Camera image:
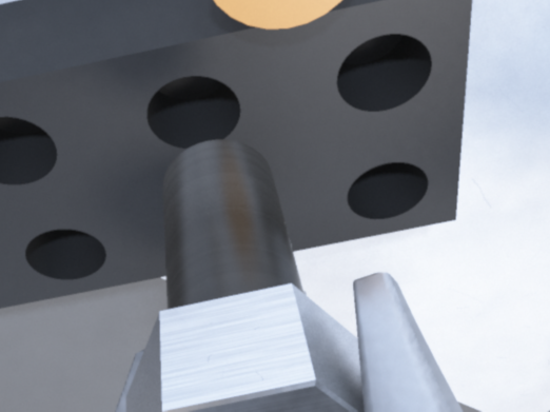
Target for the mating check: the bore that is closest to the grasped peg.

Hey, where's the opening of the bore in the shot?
x=193, y=114

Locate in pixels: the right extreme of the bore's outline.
x=240, y=108

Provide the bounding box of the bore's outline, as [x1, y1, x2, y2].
[147, 76, 240, 148]

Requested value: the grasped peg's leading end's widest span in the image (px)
99 px

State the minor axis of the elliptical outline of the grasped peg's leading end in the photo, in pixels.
80 px

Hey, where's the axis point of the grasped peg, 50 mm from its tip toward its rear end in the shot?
x=243, y=354

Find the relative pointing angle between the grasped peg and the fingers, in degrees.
15 degrees

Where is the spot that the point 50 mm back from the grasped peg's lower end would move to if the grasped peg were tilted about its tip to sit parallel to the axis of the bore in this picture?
x=244, y=383

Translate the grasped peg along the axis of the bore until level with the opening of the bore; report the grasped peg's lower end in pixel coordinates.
x=205, y=90

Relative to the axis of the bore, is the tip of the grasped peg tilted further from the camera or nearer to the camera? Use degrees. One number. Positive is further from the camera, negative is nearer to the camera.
9

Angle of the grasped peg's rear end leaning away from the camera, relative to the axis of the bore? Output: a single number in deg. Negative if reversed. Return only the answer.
-9

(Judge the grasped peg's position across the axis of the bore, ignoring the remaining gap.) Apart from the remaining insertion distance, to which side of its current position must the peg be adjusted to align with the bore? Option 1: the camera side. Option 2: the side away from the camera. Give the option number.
2

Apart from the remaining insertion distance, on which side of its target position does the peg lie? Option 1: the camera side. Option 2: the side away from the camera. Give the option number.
1
